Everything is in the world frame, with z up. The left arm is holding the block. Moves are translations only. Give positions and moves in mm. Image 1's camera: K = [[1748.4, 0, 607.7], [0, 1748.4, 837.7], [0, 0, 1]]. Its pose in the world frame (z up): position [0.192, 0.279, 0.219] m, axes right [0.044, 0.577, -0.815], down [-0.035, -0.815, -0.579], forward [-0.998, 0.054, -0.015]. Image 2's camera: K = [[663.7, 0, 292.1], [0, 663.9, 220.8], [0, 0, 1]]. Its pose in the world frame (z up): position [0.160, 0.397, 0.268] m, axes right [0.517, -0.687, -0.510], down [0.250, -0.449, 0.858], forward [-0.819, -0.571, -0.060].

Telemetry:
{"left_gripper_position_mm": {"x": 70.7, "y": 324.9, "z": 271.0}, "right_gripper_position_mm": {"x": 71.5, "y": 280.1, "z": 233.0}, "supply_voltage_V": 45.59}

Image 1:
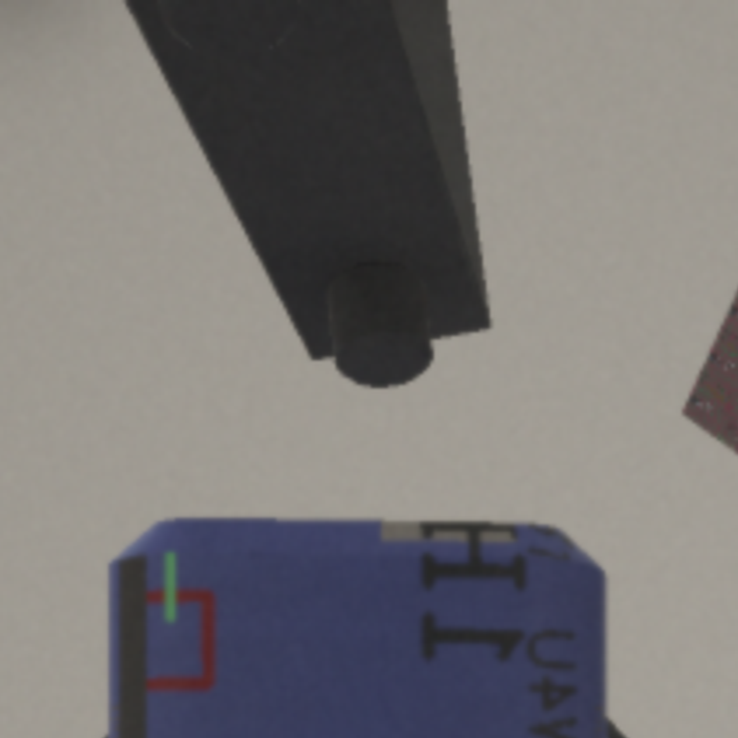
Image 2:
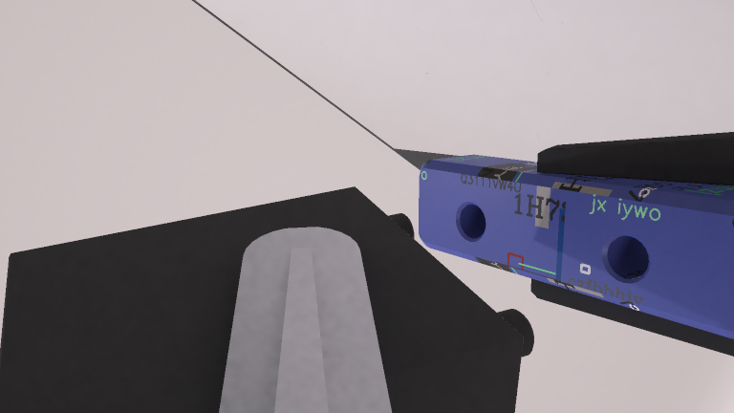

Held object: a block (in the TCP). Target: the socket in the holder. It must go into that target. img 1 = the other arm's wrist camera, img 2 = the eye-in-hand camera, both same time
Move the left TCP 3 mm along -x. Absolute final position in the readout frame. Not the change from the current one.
{"x": 67.7, "y": 324.9, "z": 271.0}
